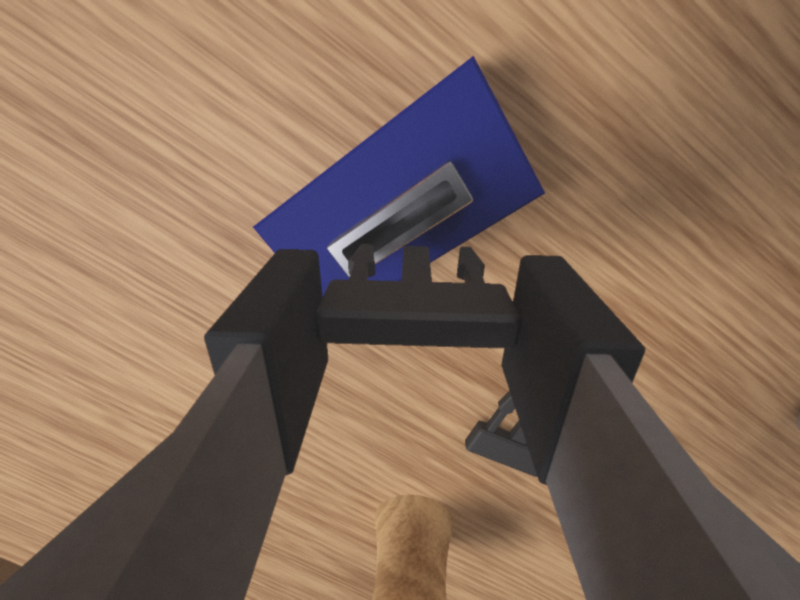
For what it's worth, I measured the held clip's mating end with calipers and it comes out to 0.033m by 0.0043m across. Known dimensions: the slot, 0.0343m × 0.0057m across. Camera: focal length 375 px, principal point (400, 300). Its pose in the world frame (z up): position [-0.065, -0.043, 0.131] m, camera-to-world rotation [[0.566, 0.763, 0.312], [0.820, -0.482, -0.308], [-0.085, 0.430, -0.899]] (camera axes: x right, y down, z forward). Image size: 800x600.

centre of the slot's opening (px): (396, 225)
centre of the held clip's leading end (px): (415, 253)
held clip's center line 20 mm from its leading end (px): (416, 286)
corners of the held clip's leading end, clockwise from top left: (360, 244), (472, 246), (470, 261), (360, 259)
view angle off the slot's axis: 15 degrees
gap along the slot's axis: 1.5 mm
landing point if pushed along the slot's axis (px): (416, 251)

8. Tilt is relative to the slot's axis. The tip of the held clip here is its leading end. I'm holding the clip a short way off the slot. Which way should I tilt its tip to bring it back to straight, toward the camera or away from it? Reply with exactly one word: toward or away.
away

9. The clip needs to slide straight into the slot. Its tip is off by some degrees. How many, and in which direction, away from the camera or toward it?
3 degrees, toward the camera.

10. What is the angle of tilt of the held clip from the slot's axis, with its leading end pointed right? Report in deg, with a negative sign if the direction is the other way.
-4

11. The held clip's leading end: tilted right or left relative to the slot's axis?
left

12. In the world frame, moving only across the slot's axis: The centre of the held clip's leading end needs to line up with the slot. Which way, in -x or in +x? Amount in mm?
8.7 mm -x

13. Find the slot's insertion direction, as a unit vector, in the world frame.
[0.00, 0.00, -1.00]

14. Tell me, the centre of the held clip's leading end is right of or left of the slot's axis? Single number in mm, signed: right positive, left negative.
6.7

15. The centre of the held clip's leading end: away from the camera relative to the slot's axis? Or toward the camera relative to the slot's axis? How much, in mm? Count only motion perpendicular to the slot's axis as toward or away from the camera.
5.6 mm away

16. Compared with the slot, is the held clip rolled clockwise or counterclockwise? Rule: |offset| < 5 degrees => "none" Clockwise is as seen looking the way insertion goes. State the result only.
clockwise
